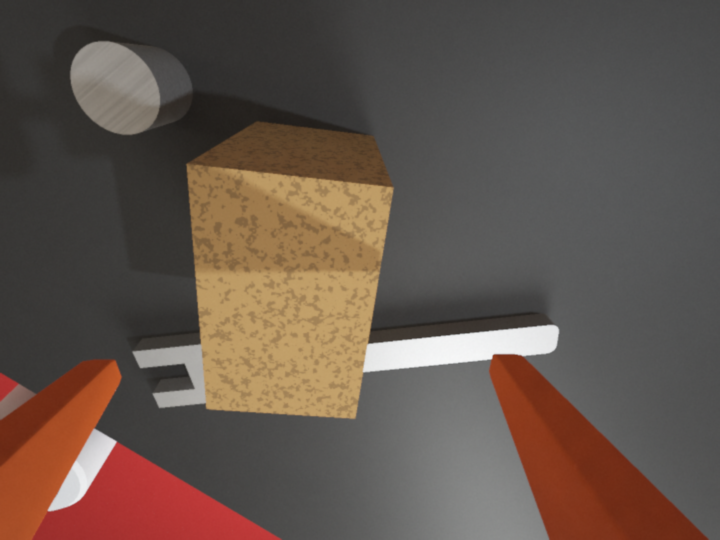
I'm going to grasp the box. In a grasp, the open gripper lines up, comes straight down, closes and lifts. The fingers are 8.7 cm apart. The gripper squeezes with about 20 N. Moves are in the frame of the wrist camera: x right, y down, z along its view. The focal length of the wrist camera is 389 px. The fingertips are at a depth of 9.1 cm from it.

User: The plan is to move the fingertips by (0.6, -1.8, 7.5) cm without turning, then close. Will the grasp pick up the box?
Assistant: No

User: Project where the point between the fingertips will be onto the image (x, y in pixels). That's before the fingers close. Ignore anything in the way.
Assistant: (344, 279)
